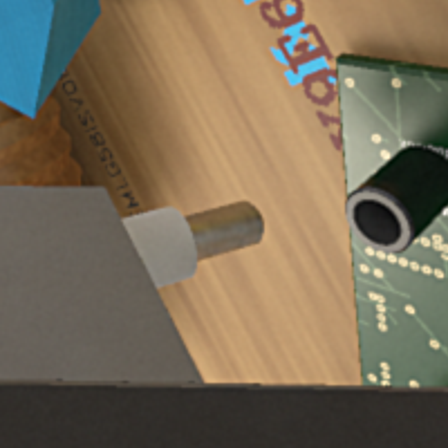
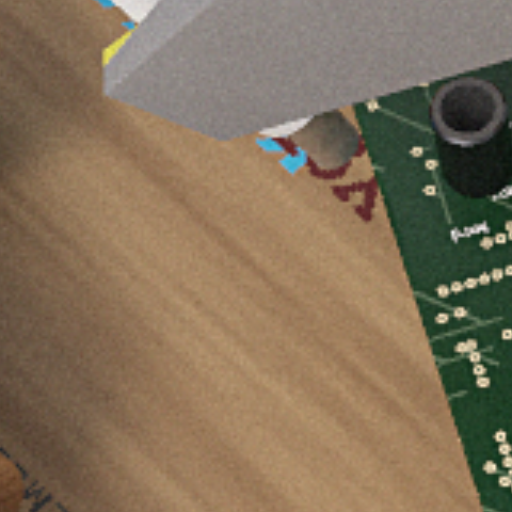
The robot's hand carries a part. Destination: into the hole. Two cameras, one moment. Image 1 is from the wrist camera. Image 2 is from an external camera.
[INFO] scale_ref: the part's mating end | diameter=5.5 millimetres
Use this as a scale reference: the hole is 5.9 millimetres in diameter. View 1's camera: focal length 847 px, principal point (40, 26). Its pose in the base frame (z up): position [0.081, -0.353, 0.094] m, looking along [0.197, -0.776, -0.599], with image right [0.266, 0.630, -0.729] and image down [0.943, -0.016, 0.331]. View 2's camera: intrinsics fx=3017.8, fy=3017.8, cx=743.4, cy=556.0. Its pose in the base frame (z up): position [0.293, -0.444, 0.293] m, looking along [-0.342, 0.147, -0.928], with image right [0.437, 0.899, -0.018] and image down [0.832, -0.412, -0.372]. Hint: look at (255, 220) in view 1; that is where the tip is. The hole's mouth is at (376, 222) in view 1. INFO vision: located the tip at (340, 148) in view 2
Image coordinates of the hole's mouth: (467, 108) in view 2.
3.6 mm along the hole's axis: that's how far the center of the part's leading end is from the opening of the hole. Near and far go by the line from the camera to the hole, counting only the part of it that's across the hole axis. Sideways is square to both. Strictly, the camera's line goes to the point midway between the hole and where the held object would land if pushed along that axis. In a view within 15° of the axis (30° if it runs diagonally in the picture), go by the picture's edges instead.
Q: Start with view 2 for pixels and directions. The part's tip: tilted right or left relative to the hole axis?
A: Right
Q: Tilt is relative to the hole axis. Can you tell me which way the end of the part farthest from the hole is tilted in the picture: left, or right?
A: Left
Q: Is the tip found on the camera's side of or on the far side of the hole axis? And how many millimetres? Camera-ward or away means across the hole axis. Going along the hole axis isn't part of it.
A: Camera's side, 3.4 mm
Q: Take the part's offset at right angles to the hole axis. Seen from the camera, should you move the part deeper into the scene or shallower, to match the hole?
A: Deeper
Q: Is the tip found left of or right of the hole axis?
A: Left
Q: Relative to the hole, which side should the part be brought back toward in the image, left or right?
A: Right
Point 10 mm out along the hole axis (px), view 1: (330, 266)
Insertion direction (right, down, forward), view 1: [0.73, -0.33, 0.60]
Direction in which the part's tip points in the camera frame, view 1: [0.93, -0.16, 0.33]
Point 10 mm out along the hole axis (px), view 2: (457, 59)
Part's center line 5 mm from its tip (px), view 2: (315, 126)
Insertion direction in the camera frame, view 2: [0.02, 0.37, 0.93]
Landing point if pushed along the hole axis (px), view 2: (344, 166)
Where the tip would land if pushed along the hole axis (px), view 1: (271, 207)
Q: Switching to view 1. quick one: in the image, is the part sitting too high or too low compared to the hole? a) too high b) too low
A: a
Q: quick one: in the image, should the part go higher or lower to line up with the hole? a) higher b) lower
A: b
